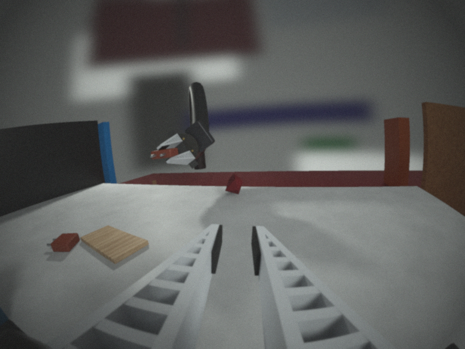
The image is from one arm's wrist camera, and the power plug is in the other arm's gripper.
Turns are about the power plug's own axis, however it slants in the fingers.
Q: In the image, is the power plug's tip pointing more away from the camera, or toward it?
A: toward
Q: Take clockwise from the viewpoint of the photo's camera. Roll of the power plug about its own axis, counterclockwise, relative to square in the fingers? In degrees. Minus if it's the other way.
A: -31.4
